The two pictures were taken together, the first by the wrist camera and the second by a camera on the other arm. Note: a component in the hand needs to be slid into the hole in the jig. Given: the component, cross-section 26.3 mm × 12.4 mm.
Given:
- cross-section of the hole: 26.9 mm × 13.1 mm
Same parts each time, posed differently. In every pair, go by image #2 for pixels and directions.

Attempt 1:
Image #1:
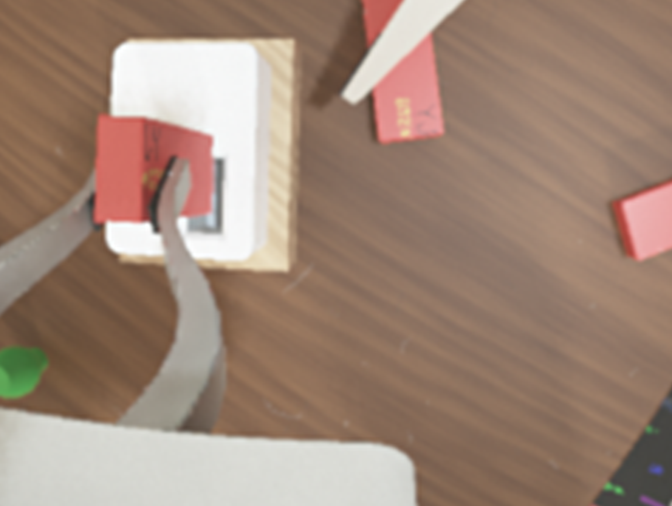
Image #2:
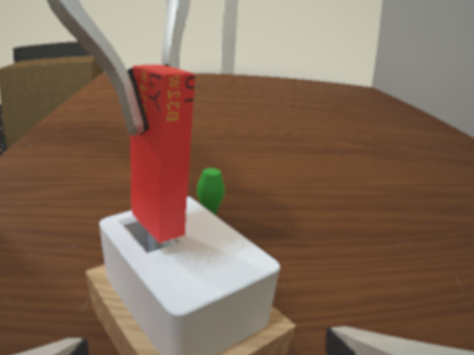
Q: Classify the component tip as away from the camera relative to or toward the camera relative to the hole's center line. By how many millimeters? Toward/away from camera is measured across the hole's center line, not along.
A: 6.2 mm toward
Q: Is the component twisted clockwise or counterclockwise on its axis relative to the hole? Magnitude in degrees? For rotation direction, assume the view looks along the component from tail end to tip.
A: 0.0 degrees
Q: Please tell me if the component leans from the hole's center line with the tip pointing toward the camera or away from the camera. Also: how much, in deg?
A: 0.4 degrees toward
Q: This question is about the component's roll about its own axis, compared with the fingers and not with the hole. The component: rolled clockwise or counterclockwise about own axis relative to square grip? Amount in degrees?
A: 0.0 degrees
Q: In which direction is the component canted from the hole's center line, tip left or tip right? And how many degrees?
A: 2.1 degrees left

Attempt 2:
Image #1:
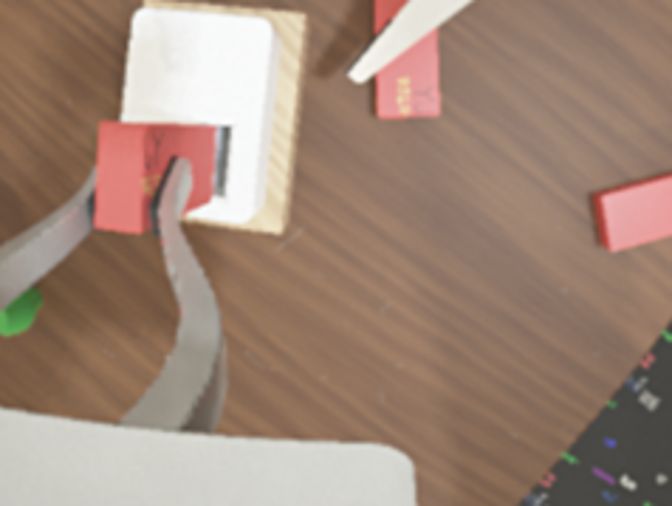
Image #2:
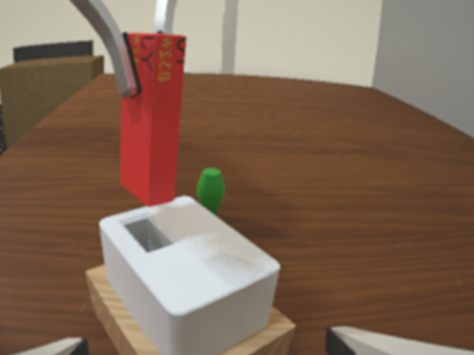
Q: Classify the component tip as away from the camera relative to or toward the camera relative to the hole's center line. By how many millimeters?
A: 0.1 mm toward
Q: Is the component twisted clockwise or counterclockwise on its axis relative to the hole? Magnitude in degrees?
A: 2.0 degrees counterclockwise
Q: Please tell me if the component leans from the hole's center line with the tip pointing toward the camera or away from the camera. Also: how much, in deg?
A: 1.5 degrees toward
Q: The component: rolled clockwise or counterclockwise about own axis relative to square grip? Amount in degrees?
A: 2.9 degrees clockwise
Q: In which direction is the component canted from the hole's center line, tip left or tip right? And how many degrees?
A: 3.4 degrees left

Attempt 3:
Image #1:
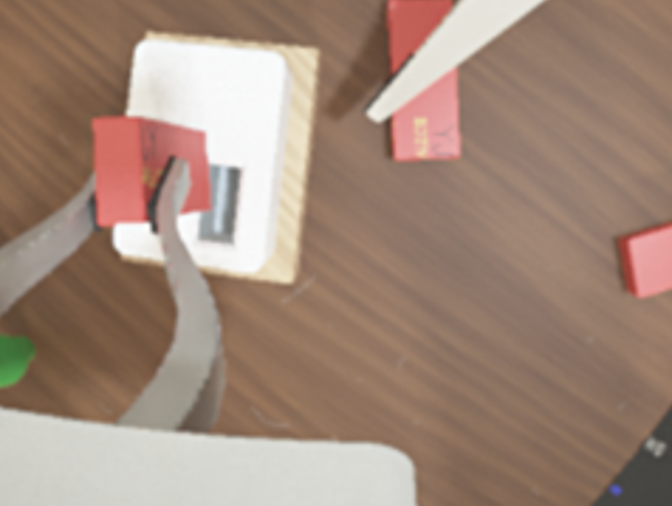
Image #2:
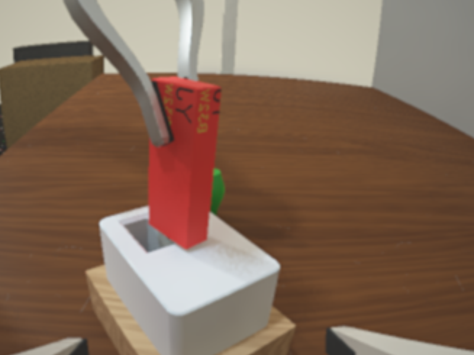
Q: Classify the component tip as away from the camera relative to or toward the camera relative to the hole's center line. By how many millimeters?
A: 4.2 mm toward
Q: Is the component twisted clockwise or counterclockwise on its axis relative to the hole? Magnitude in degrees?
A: 9.5 degrees counterclockwise
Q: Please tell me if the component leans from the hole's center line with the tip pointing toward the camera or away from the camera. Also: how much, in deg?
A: 1.3 degrees toward
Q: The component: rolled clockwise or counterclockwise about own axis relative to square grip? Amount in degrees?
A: 4.6 degrees counterclockwise
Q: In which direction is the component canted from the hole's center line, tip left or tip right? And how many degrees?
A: 2.4 degrees left

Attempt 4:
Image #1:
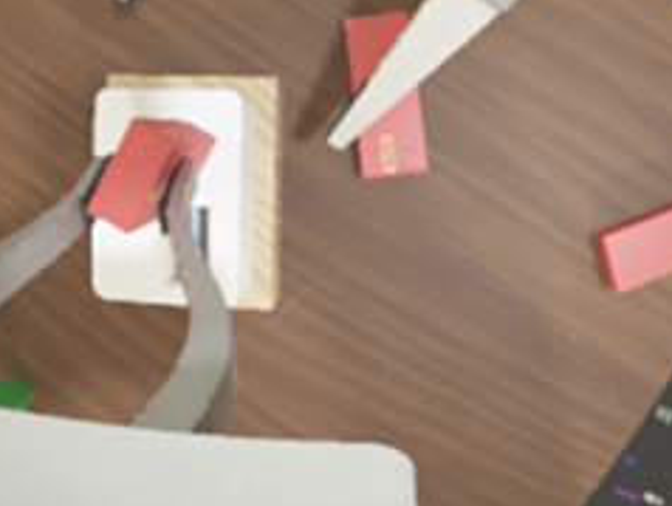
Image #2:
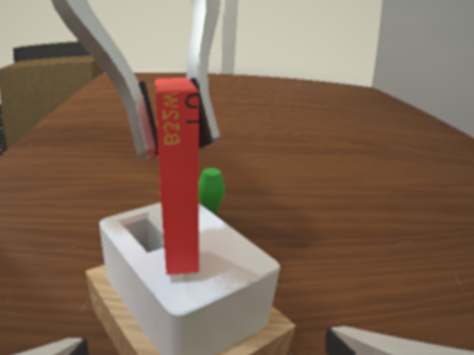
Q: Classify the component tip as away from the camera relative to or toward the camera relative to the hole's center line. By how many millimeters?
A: 24.1 mm toward
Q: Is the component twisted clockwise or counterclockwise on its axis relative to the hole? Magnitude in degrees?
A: 26.9 degrees clockwise
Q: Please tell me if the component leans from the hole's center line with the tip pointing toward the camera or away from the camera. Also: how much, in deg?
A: 1.4 degrees toward
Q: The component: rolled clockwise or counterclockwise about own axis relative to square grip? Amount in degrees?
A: 26.9 degrees clockwise
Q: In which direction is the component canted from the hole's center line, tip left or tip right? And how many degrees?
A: 2.1 degrees right

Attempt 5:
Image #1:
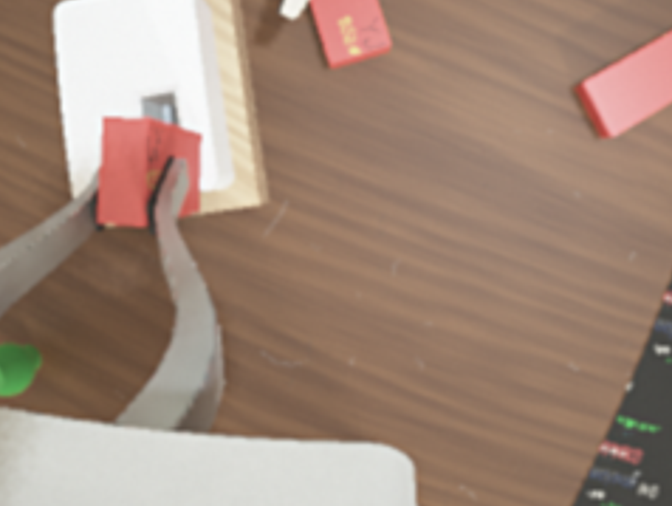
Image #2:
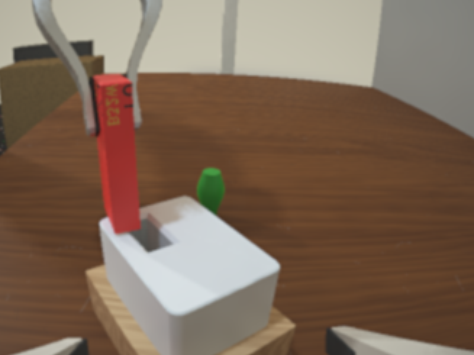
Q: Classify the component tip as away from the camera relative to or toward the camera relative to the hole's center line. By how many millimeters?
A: 10.8 mm away
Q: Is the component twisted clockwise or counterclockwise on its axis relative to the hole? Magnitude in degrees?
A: 11.2 degrees clockwise
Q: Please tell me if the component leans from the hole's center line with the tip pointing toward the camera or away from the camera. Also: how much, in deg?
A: 0.5 degrees toward
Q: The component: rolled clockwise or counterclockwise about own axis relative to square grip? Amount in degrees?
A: 0.6 degrees clockwise
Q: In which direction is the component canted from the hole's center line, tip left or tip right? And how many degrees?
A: 1.1 degrees right

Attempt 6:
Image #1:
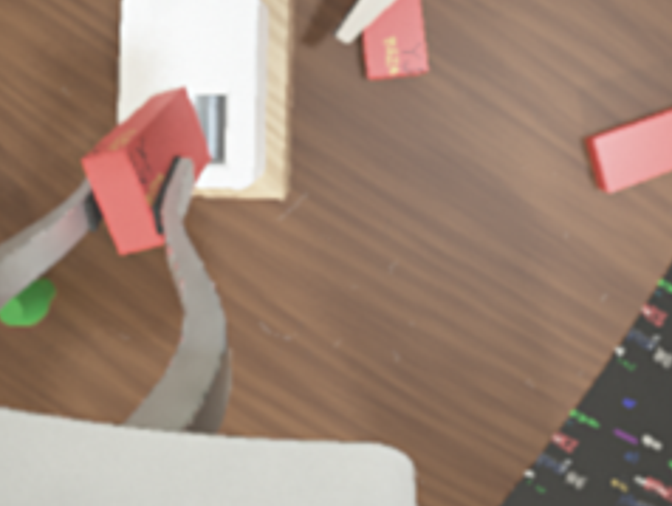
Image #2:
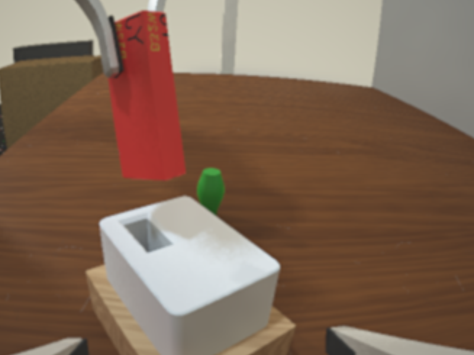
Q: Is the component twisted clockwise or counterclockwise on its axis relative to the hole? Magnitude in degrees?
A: 17.4 degrees counterclockwise
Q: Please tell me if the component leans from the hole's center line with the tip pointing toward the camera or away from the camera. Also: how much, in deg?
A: 13.3 degrees toward
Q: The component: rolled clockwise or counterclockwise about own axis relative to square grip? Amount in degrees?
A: 17.2 degrees counterclockwise
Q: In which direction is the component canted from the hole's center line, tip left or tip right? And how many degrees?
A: 7.0 degrees right
